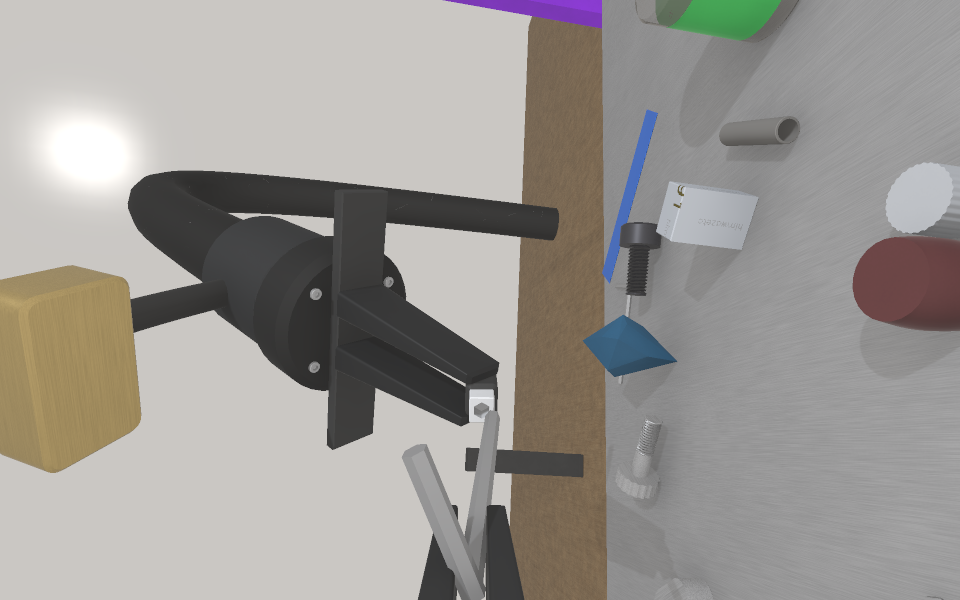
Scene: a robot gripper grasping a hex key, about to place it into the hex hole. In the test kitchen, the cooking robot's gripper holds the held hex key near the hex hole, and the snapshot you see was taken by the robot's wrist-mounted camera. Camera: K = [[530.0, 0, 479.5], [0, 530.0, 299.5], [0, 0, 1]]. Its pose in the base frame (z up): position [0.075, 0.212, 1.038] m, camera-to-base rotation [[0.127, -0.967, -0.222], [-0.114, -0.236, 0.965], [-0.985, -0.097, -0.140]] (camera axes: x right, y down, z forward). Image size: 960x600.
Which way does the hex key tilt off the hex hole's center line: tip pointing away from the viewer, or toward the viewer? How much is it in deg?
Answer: 3 degrees away
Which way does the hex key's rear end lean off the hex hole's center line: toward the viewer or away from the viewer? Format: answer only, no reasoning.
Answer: toward
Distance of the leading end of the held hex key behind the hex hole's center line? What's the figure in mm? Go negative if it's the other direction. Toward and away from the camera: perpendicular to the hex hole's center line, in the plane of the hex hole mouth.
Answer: 2.2
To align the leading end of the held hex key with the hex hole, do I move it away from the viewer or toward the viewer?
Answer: toward
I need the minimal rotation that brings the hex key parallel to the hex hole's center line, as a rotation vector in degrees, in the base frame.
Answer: [5, 0, -2]
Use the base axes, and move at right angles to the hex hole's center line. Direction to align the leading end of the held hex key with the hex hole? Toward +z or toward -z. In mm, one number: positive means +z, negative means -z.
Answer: 3.9
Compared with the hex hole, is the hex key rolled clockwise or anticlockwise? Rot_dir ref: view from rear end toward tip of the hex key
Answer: anticlockwise
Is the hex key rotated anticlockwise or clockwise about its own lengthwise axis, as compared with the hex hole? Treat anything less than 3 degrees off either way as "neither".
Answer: anticlockwise
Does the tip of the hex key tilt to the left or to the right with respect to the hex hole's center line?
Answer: right
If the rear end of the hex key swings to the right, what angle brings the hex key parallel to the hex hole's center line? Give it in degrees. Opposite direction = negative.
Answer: 5
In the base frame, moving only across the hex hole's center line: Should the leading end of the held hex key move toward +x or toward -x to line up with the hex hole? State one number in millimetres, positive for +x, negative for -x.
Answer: 1.5
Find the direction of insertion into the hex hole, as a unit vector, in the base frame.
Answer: [0.00, 0.99, -0.11]
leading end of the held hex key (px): [492, 416]
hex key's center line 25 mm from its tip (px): [488, 449]
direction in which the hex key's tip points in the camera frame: [0.08, -0.17, 0.98]
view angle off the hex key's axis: 23 degrees
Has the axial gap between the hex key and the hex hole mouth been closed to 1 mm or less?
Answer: yes
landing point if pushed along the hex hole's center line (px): [492, 416]
